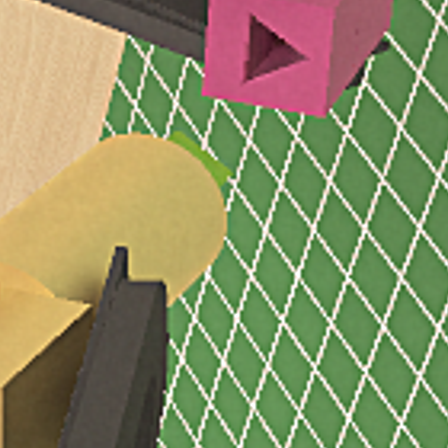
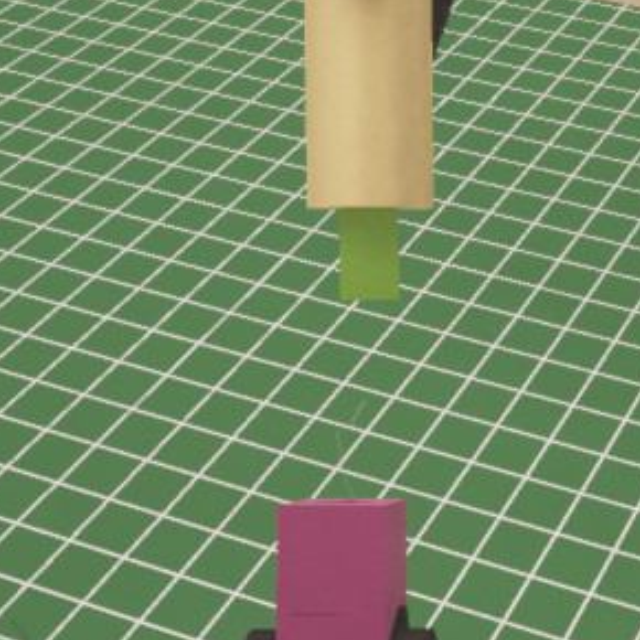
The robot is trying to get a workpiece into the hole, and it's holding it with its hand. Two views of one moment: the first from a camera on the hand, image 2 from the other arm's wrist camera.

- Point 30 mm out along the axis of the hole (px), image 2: (347, 187)
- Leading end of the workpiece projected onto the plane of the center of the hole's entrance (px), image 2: (370, 501)
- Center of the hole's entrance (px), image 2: (344, 501)
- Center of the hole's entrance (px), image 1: (267, 52)
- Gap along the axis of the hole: 19.2 mm

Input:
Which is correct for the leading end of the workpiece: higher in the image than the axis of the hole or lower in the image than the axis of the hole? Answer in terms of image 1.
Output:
Lower
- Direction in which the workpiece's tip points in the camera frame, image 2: [0.01, 1.00, 0.04]
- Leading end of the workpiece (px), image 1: (197, 165)
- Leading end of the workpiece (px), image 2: (372, 299)
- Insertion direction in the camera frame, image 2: [0.01, 1.00, -0.07]
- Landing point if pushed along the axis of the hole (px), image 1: (268, 79)
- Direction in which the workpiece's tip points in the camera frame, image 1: [0.30, -0.21, 0.93]

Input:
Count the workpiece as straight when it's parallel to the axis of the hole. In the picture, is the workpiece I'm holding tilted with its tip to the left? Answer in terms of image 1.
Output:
No

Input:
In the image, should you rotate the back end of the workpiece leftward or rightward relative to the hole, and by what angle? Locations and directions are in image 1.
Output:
Rightward, 6°
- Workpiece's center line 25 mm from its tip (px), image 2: (368, 37)
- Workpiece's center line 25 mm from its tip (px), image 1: (41, 301)
